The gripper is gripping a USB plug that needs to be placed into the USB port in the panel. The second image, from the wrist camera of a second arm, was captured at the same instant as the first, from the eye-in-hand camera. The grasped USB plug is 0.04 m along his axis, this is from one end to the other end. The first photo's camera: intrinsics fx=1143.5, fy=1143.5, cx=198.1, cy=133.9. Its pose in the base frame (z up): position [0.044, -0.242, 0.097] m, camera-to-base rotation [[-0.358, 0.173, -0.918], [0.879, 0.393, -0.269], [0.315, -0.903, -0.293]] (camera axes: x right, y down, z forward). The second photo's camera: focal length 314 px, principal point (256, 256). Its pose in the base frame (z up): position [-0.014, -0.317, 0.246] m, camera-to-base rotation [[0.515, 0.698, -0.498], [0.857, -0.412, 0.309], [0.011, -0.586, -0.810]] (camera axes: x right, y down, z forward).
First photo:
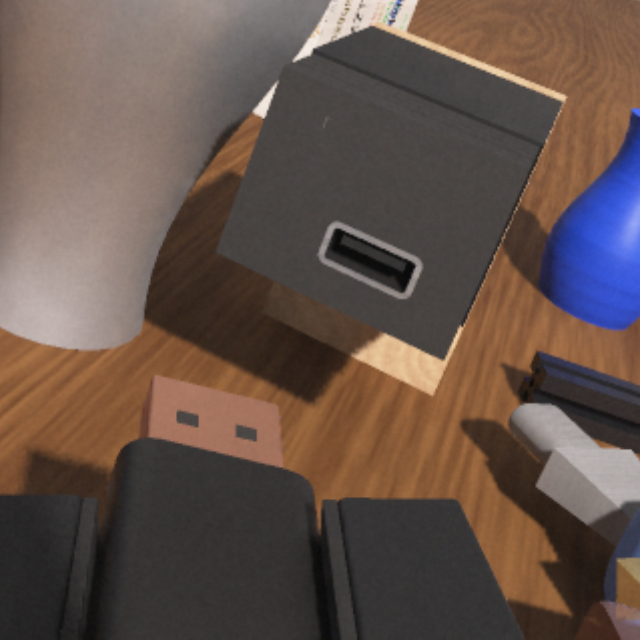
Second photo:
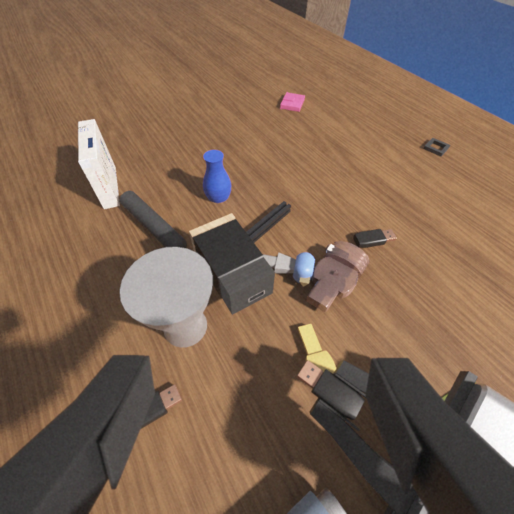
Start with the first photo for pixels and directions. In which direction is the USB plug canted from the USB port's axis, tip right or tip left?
left

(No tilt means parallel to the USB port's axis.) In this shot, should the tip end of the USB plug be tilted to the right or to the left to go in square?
It should be tilted to the right.

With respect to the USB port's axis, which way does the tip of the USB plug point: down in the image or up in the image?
up

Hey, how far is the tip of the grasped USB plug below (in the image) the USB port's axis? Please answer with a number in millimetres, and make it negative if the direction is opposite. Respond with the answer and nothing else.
-2.8

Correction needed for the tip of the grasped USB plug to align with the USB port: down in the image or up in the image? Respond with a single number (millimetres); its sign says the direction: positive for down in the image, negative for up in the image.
+2.8

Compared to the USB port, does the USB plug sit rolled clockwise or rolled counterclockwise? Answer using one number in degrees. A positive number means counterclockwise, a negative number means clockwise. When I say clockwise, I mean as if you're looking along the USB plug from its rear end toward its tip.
+2

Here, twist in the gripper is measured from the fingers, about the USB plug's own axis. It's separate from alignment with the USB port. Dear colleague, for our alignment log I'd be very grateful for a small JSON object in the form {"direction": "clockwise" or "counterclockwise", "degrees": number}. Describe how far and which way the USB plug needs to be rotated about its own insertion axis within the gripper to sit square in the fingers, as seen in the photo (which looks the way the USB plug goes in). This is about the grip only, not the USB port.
{"direction": "counterclockwise", "degrees": 16}

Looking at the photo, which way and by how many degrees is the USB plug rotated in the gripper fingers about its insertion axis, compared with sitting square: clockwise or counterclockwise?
clockwise, 16°
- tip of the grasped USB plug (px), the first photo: (209, 408)
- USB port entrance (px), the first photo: (369, 260)
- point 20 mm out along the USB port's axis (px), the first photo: (334, 304)
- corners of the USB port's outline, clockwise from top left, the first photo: (335, 226), (417, 263), (404, 294), (323, 256)
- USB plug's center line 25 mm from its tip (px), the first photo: (208, 613)
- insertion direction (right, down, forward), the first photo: [0.36, -0.17, 0.92]
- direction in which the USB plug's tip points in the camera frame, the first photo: [0.01, -0.37, 0.93]
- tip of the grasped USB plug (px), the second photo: (302, 368)
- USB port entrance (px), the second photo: (256, 296)
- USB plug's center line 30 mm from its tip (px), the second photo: (343, 399)
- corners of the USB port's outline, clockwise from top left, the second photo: (249, 298), (263, 290), (263, 294), (249, 301)
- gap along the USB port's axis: 60.1 mm
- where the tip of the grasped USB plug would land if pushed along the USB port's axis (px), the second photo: (253, 296)
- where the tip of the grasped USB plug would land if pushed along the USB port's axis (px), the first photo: (359, 240)

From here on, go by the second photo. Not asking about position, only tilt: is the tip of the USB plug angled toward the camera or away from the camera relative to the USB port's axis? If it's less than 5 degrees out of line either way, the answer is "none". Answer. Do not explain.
toward

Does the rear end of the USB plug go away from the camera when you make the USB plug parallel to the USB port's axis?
no
